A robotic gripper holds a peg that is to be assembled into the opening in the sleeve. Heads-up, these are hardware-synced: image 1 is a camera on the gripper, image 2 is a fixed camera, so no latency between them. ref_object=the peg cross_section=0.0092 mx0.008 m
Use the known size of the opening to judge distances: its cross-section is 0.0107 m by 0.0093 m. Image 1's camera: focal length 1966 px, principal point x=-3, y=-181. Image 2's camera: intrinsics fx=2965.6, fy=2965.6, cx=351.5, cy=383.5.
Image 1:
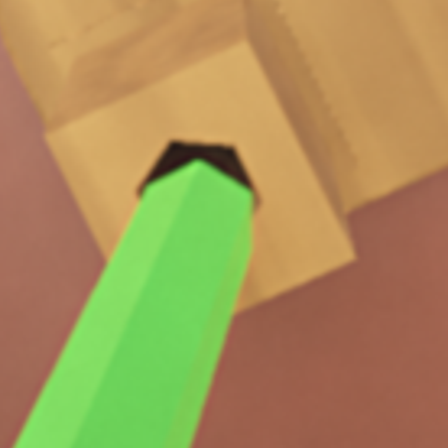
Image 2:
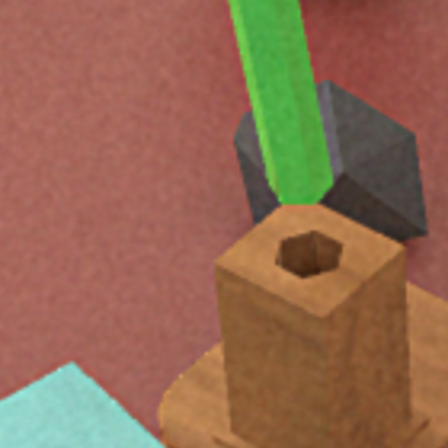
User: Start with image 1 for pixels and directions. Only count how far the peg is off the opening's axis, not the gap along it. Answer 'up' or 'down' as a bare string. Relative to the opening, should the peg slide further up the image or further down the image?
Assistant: down
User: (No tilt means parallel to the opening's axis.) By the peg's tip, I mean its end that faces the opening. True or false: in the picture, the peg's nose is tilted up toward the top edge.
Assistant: True
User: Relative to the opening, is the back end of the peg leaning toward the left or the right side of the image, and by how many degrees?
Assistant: Toward the left side, 7 degrees
